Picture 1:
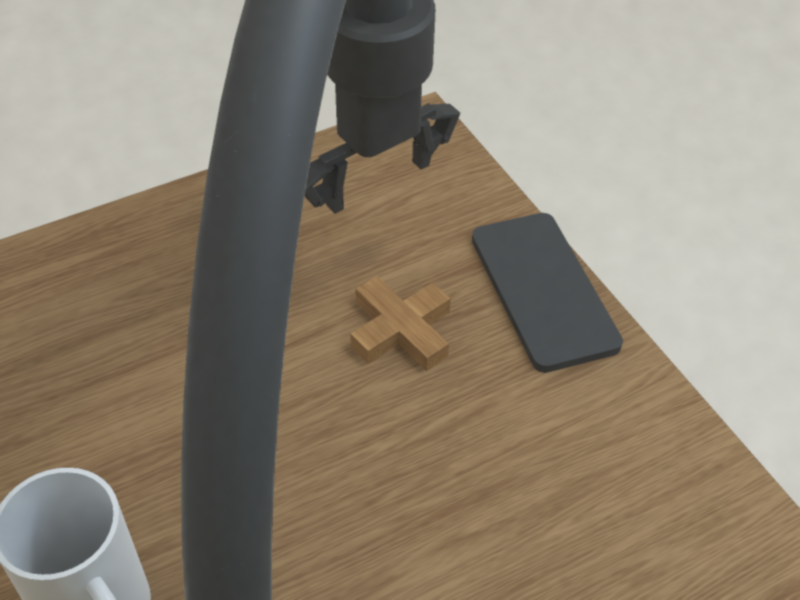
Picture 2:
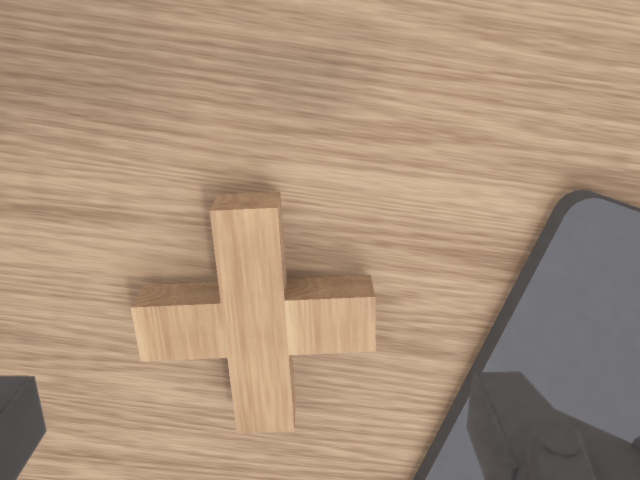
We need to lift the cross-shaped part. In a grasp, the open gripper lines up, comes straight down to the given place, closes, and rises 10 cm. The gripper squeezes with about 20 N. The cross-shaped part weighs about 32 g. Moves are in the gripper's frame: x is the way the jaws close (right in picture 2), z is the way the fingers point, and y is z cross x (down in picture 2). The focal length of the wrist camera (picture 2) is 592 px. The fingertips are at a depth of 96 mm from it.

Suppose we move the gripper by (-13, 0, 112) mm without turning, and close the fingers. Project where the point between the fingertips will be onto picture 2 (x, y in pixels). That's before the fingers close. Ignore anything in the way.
(247, 194)

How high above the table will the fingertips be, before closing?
3 mm

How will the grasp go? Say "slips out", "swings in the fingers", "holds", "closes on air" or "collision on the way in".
holds
